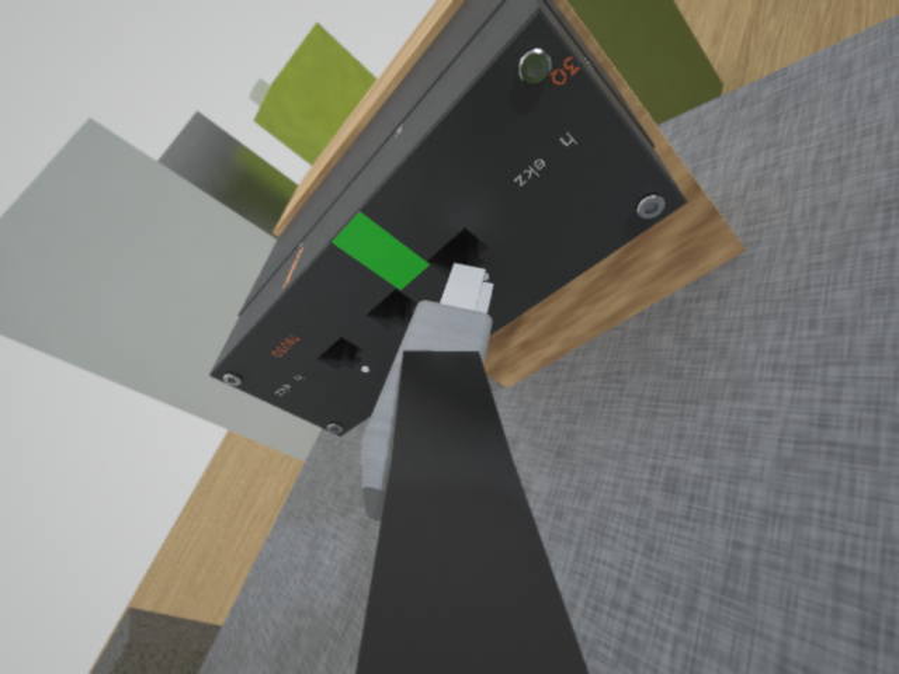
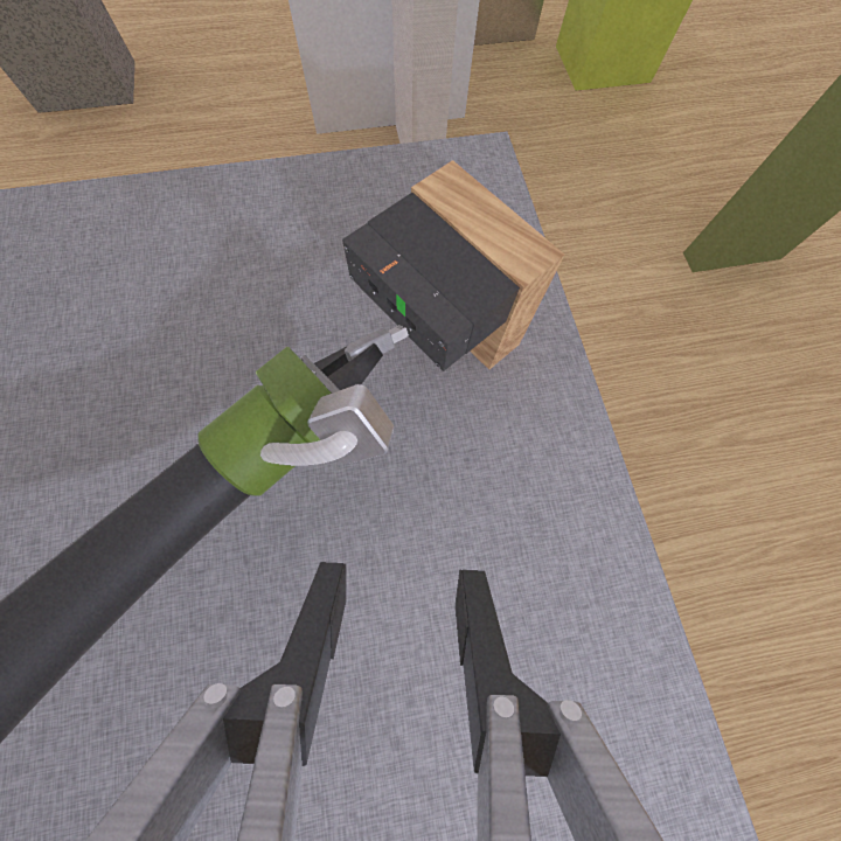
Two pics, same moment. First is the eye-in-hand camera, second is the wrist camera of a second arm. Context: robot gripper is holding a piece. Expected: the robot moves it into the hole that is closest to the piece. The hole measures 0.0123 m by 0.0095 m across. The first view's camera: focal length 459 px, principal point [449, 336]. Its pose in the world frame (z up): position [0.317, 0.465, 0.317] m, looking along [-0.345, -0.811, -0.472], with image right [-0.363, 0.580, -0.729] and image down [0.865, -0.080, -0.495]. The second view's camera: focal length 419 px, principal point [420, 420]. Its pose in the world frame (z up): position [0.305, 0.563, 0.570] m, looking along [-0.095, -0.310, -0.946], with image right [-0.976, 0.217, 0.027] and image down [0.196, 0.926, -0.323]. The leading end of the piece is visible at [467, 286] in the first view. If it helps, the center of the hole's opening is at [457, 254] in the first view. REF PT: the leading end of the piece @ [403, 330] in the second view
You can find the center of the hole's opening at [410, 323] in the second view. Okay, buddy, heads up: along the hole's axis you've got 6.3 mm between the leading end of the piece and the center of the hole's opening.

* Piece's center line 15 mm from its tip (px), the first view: [452, 334]
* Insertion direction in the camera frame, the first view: [0.03, -0.72, 0.70]
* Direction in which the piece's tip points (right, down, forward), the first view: [0.22, -0.70, 0.68]
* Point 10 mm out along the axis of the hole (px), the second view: [401, 331]
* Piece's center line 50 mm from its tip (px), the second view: [350, 356]
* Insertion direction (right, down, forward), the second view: [0.75, -0.62, 0.23]
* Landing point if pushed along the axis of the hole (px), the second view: [409, 325]
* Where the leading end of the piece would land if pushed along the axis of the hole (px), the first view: [467, 269]
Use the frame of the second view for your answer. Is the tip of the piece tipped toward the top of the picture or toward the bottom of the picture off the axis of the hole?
Down
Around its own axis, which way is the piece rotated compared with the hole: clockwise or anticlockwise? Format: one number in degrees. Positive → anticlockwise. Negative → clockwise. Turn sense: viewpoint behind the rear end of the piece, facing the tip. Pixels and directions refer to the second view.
39
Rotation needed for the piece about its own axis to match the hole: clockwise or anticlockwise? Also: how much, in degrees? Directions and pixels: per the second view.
Clockwise, 39°
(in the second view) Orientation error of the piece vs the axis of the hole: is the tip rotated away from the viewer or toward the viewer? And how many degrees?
Away, 4°
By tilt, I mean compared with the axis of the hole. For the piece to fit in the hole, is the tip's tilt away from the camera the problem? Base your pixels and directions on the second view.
Yes
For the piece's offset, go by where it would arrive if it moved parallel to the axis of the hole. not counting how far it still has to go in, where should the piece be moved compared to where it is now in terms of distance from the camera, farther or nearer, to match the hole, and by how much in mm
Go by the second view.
nearer, 5 mm
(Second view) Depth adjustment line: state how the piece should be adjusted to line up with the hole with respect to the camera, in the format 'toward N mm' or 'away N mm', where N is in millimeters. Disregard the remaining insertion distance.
toward 5 mm
